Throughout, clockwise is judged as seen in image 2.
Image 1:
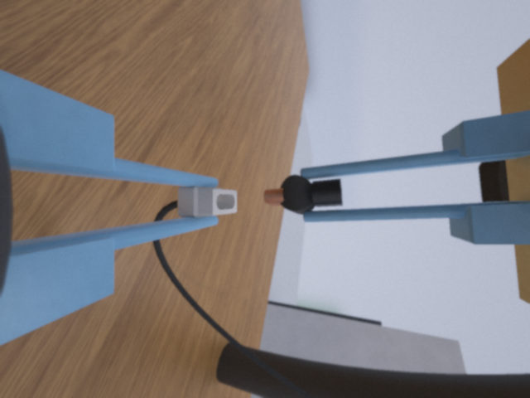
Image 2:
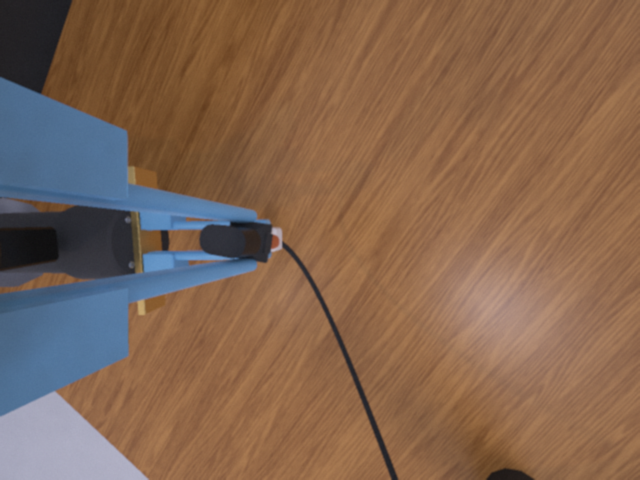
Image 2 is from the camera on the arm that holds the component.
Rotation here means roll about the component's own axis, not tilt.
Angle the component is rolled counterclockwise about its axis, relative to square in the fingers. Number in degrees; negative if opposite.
-8
